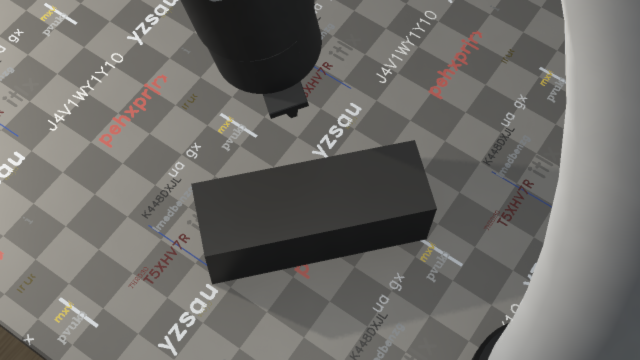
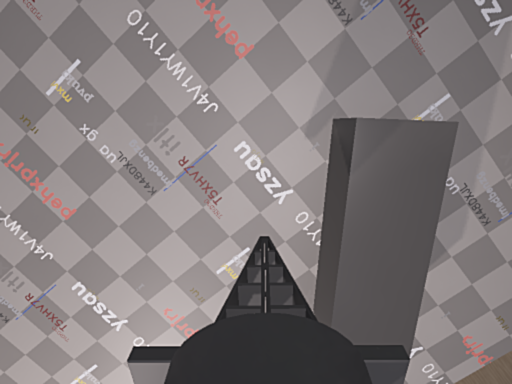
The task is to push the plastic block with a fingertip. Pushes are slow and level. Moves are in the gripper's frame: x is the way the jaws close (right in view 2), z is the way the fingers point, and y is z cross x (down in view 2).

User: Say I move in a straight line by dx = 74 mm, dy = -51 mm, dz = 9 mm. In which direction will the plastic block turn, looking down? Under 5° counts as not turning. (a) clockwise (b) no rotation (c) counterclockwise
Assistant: a

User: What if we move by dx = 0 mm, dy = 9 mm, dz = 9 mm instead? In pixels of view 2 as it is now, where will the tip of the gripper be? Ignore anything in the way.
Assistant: (264, 243)

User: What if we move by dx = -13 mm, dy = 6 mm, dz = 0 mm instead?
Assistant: (244, 248)

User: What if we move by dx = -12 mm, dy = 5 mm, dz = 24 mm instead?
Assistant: (246, 226)

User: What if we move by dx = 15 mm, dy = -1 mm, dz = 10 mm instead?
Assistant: (288, 229)

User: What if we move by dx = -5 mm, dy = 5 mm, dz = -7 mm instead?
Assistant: (256, 252)
